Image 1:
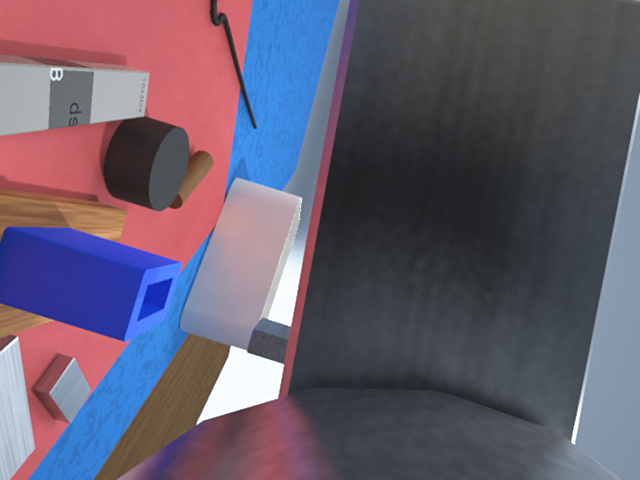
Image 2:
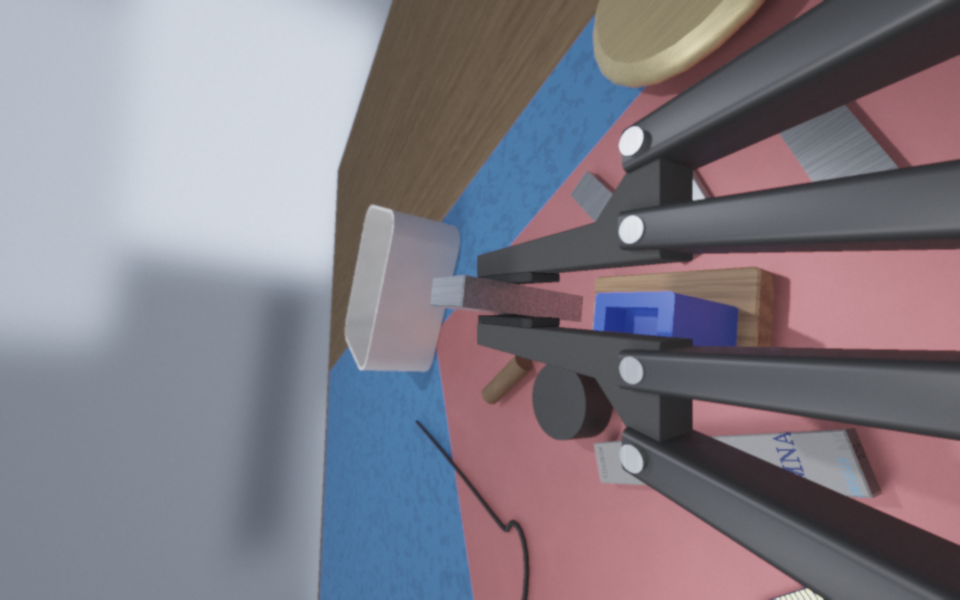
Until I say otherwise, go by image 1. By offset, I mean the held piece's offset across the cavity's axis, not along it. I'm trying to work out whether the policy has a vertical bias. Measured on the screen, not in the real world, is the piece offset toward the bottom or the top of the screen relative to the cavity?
Bottom
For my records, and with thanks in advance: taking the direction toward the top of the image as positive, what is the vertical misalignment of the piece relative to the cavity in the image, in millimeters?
-1.8 mm
